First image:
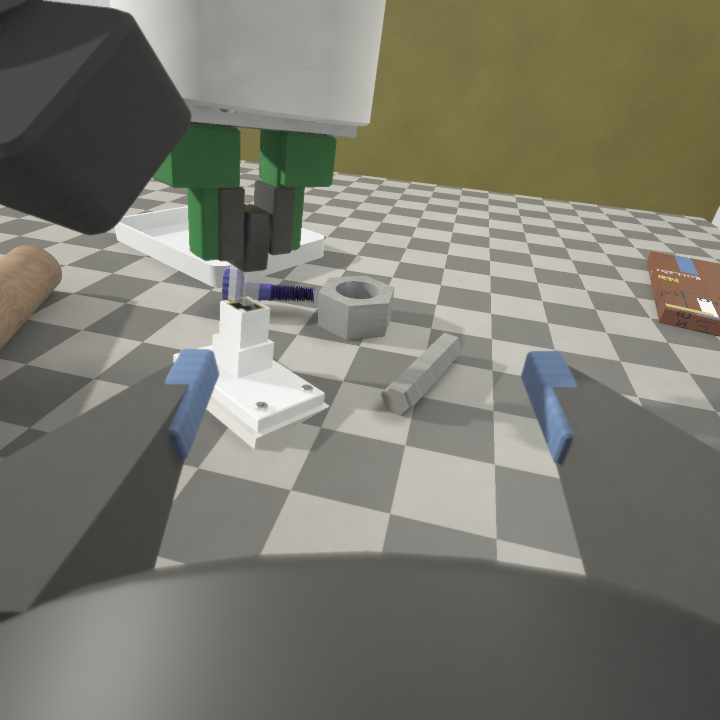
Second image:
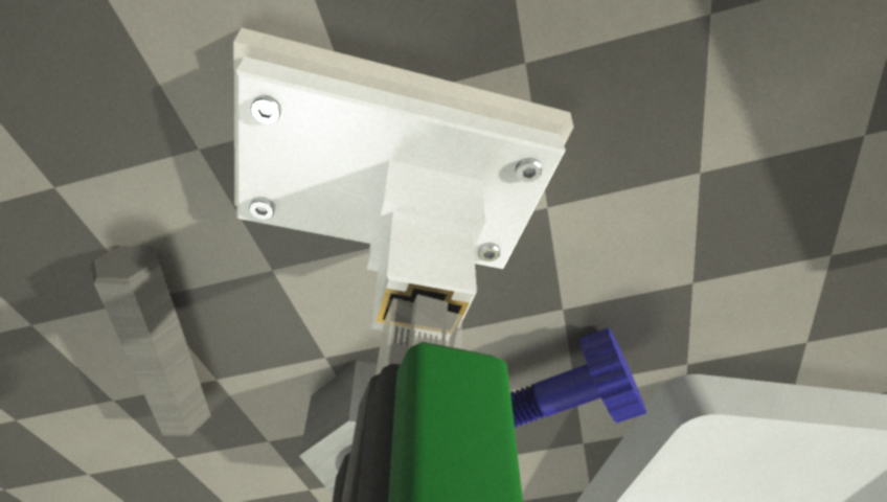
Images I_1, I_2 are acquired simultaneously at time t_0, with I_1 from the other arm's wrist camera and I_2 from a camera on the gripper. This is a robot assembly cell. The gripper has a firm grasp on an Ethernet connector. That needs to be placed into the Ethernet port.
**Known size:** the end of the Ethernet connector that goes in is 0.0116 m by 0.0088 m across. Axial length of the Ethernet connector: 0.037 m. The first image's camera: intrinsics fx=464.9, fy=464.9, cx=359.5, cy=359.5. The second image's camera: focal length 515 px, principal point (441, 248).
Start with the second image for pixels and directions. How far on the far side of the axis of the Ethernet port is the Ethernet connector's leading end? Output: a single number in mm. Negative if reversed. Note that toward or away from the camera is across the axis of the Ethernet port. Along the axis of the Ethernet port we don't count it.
-1.5
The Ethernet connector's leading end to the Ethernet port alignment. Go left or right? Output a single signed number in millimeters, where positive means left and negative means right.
0.2
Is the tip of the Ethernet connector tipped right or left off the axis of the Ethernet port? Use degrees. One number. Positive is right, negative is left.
3.1
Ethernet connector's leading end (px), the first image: (242, 299)
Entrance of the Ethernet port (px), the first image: (245, 304)
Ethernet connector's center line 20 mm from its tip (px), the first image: (247, 253)
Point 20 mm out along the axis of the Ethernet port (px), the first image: (247, 257)
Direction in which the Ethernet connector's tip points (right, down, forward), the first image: [-0.20, 0.86, 0.47]
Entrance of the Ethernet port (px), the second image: (421, 312)
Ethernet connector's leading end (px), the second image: (422, 317)
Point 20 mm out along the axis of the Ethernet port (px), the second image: (418, 422)
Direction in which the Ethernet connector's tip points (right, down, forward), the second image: [0.05, -0.69, 0.72]
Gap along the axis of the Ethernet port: 2.3 mm
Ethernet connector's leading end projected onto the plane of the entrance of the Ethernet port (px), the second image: (423, 306)
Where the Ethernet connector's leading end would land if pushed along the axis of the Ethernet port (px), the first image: (242, 304)
